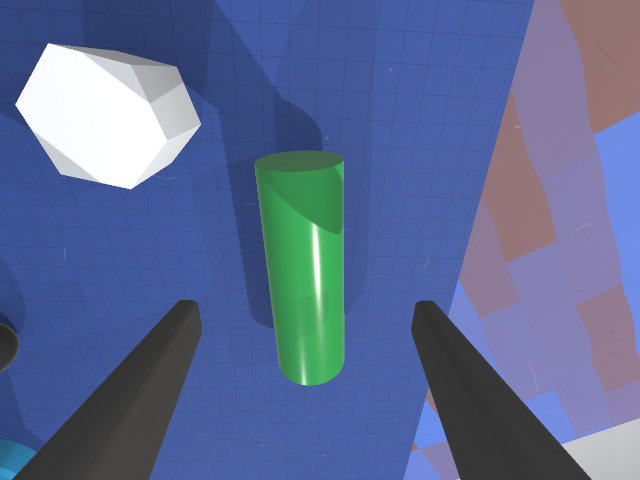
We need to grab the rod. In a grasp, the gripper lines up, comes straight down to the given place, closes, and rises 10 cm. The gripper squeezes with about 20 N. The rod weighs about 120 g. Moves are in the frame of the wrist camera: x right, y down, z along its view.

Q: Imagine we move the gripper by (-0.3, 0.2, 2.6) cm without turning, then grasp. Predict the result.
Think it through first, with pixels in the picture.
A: Open fingertips: (214, 307) and (391, 307)
Their height above the table: 4.3 cm
Way in: clear.
Between the pads: nothing. They close 0.4 cm short of it.
Answer: The fingers miss it, and close on air.

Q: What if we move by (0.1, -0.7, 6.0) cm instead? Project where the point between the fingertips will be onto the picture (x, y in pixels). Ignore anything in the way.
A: (313, 279)

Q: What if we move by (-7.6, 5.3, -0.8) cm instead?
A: (90, 473)
